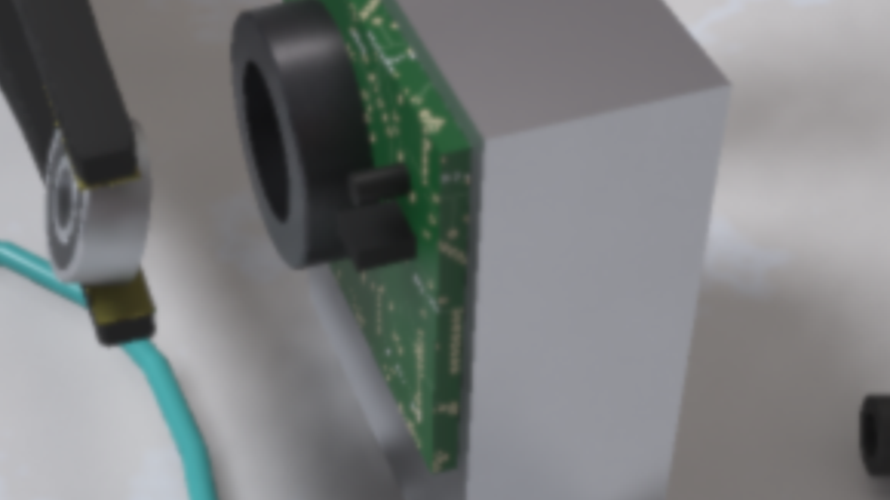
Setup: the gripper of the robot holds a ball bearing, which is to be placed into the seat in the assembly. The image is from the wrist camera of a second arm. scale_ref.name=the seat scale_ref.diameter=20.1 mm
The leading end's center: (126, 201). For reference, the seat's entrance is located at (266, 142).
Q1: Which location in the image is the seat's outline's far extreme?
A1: (250, 146)
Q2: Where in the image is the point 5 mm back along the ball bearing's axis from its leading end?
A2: (85, 199)
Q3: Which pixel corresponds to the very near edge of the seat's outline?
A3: (283, 138)
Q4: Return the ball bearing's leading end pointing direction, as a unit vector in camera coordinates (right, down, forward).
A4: [0.96, 0.02, 0.27]
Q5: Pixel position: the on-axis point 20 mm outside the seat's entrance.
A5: (105, 178)
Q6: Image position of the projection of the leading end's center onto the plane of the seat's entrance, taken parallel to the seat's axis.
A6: (279, 167)
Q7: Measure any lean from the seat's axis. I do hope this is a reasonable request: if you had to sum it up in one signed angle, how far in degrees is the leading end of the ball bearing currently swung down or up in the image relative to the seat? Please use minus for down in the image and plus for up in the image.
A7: -15°
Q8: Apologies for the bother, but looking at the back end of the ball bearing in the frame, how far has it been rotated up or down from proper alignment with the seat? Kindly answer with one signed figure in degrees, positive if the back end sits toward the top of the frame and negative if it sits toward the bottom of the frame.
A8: +15°
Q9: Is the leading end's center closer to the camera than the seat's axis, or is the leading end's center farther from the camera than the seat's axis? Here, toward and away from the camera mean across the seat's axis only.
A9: closer
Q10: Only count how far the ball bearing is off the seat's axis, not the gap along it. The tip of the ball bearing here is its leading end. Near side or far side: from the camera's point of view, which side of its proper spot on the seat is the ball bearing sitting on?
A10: Near side
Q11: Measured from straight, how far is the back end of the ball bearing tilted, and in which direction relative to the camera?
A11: 9°, toward the camera
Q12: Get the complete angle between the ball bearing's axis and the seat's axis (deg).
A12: 18 degrees
